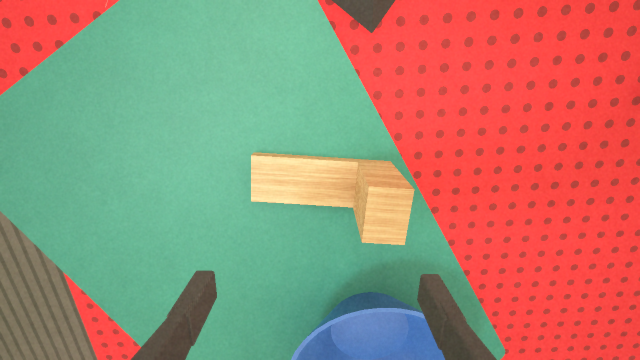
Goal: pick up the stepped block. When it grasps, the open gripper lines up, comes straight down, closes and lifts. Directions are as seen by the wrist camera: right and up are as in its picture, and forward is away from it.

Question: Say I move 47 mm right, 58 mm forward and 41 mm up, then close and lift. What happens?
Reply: It's held firmly, and lifts cleanly.

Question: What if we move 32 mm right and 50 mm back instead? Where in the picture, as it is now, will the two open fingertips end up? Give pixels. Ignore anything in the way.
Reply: (260, 336) and (564, 341)

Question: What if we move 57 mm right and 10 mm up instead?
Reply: (330, 264) and (532, 267)
